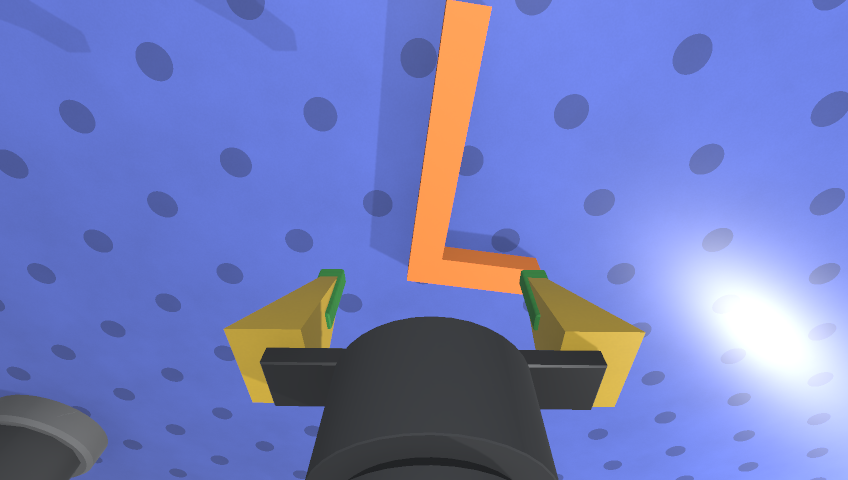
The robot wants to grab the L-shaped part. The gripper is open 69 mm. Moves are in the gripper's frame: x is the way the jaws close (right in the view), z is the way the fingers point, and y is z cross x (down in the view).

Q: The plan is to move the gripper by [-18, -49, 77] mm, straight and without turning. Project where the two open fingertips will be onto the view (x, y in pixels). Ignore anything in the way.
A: [327, 103] and [465, 103]

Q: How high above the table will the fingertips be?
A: -16 mm

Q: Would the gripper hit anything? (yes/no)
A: yes
